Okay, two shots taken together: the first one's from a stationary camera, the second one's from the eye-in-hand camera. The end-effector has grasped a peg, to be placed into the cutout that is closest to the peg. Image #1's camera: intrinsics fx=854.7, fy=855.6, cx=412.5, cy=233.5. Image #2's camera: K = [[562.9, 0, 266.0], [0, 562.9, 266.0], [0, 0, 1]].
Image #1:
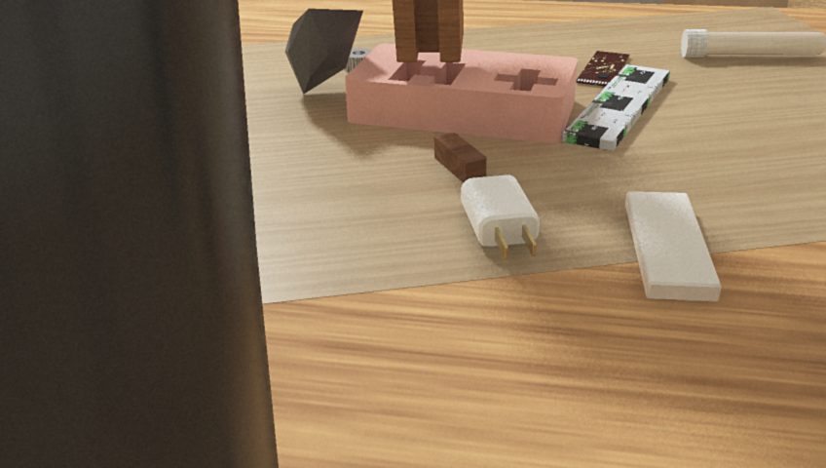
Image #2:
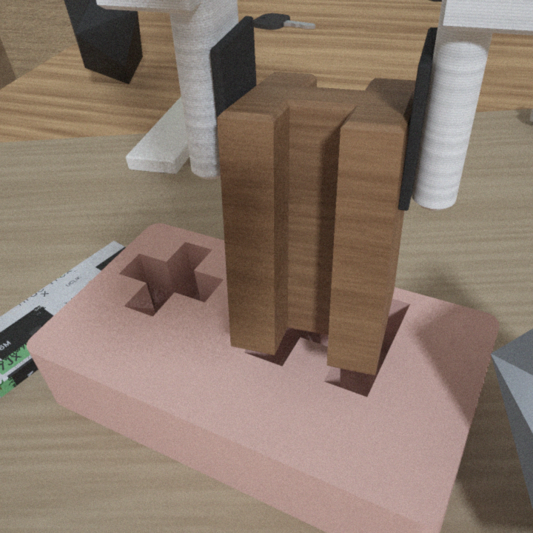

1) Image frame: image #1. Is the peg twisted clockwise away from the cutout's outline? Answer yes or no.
No
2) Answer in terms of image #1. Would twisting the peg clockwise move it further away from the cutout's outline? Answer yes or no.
No
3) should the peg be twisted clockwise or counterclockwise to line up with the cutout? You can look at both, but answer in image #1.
clockwise
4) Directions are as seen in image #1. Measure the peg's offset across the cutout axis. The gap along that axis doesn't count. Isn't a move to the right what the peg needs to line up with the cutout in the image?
No
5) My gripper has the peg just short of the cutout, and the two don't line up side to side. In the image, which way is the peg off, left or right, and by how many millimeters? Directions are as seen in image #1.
Right, 2.2 mm
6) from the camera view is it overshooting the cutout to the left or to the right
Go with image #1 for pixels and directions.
to the right
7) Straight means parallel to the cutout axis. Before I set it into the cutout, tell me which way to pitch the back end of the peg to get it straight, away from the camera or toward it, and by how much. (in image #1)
Away from the camera by 10°
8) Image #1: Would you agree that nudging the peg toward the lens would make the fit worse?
No
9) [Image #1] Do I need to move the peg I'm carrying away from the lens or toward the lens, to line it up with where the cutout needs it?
I need to move it toward the lens.
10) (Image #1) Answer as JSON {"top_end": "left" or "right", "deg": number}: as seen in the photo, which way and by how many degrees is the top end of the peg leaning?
{"top_end": "left", "deg": 2}
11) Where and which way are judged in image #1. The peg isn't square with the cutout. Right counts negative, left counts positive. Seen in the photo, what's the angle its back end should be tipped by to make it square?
-2°
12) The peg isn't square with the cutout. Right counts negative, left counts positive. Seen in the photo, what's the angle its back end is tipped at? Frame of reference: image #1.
2°
